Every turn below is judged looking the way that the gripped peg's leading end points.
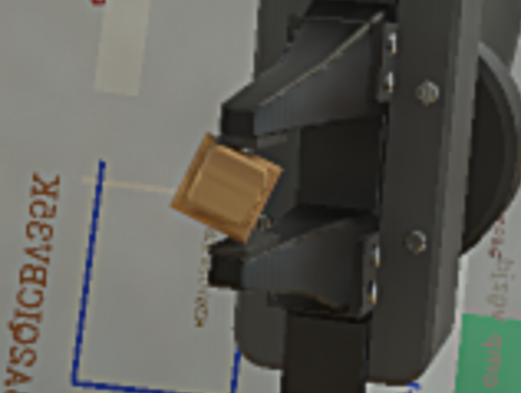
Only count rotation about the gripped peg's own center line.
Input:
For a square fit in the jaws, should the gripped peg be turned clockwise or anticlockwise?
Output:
clockwise
